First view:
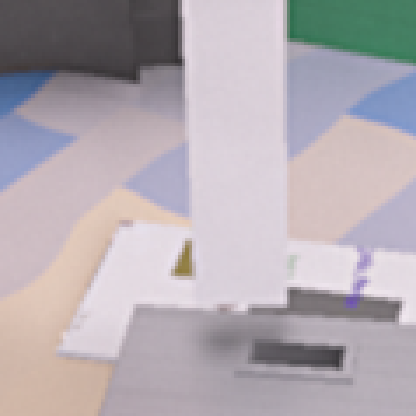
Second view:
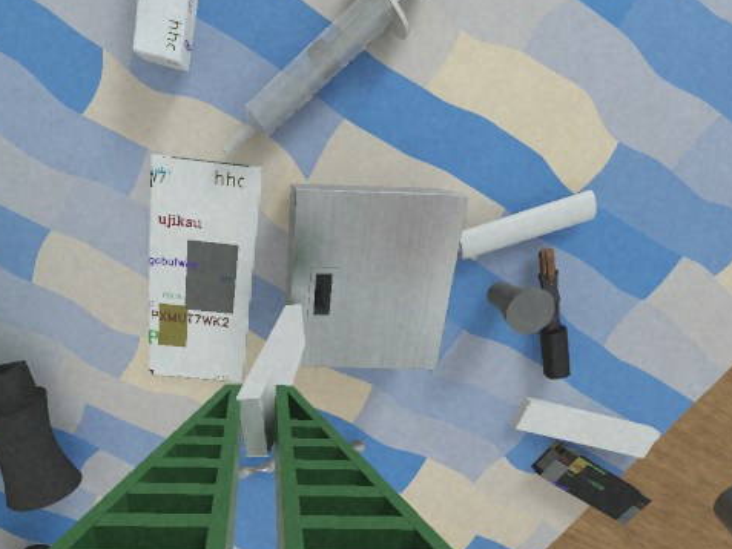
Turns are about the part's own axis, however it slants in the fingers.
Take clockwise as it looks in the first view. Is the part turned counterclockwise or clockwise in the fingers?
counterclockwise
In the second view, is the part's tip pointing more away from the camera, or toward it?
away
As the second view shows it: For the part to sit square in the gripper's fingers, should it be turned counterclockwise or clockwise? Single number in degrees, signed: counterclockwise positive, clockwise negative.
-9
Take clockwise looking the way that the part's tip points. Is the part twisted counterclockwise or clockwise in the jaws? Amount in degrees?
counterclockwise, 9°
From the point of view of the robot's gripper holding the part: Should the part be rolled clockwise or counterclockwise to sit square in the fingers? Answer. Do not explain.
clockwise
